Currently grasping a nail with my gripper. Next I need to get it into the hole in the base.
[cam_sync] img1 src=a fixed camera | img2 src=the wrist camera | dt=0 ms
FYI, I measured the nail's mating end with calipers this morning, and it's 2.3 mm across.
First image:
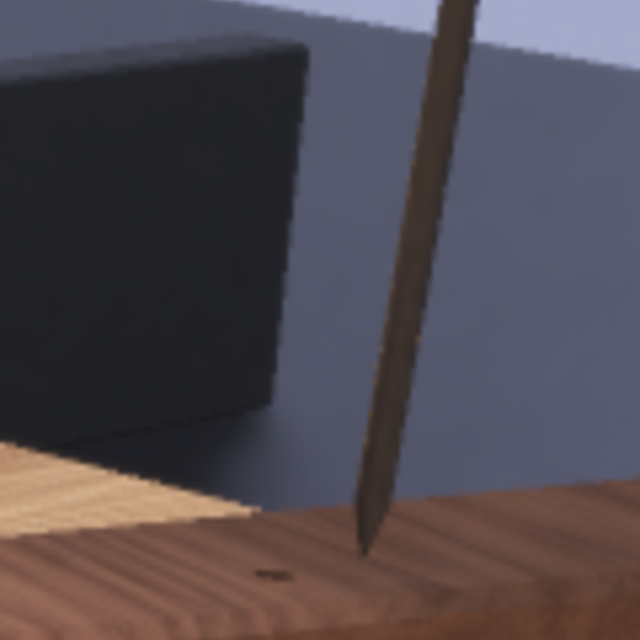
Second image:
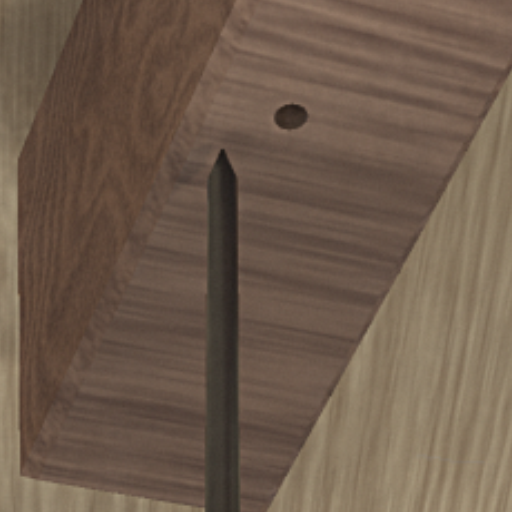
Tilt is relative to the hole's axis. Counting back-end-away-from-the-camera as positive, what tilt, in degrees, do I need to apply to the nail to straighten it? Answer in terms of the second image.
2 degrees
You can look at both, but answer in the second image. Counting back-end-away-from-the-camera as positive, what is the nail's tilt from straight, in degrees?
-2 degrees
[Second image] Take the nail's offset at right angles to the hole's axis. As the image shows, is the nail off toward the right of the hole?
No
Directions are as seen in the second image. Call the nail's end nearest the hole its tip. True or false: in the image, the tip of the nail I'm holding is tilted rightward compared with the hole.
True
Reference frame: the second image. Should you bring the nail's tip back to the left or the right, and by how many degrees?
The left, 4°
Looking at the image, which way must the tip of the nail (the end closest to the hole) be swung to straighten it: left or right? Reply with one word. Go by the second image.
left
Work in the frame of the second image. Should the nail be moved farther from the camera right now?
No
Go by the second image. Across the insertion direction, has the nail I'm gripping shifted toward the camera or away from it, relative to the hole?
It has shifted away from the camera.
